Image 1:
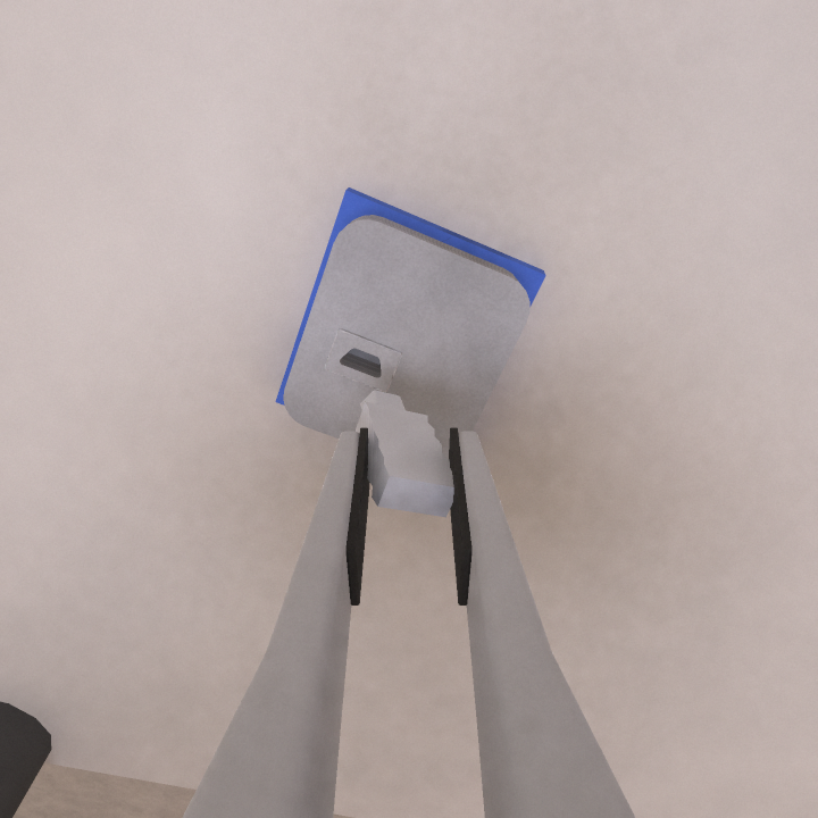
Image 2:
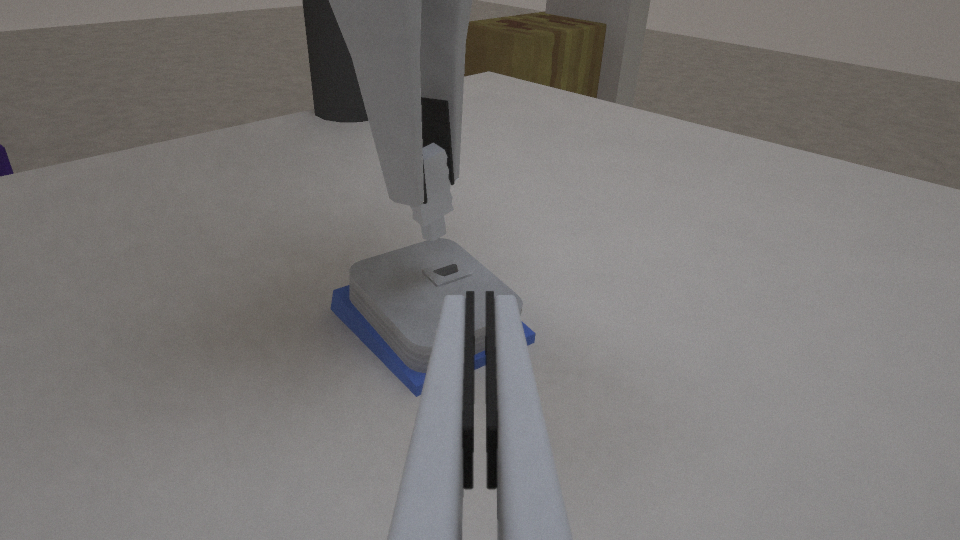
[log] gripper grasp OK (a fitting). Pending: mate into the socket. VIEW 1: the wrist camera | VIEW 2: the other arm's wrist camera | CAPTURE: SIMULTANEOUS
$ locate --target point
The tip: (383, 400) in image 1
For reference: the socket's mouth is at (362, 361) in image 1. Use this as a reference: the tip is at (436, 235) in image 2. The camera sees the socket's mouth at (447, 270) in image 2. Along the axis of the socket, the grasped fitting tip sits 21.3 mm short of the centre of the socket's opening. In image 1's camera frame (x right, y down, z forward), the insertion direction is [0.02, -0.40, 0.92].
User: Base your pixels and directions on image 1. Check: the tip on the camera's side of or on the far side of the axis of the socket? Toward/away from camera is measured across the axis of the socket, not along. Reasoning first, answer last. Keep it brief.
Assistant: Image 1: tip at (383, 400), socket at (362, 361)
Image 2: tip at (436, 235), socket at (447, 270)
Let g be the gap along the axis, d the offset away from image 1's camera, and s the offset to the right in image 1
s ≈ 7.8 mm
In image 1 it looks 7.9 mm out along the axis: 0.34 g + 0.94 d - 0.07 s = 7.9
In image 2 it looks 14.5 mm out along the axis: 0.81 g + 0.4 d - 0.43 s = 14.5
Solving: g = 21.4 mm, d = 1.2 mm
Answer: far side

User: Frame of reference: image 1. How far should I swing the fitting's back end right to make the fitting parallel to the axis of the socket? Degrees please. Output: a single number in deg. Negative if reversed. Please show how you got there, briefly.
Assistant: Tip at (383, 400)
30 mm back along its center line: (407, 465)
If it were straight, that would be at (374, 457)
The difference has a component of 34.4 px right
At about 4.81 px/mm, that's 34.4 / 4.81 = 7.2 mm
Its back end leans asin(7.2 / 30) = 14° that way, so its tip points left
Answer: -14

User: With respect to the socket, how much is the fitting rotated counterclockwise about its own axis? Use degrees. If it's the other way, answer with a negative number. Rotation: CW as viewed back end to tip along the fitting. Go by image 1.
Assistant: 3

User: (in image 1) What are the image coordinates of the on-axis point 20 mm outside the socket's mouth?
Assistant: (355, 387)

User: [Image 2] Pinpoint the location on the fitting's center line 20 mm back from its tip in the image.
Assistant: (430, 197)

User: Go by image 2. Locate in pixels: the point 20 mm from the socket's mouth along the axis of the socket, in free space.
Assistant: (451, 233)

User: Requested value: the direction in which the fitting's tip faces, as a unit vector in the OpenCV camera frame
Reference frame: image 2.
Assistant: [0.07, 0.71, 0.70]

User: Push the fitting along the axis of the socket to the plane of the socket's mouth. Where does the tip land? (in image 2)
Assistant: (432, 275)

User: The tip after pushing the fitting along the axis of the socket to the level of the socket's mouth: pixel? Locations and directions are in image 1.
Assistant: (388, 372)
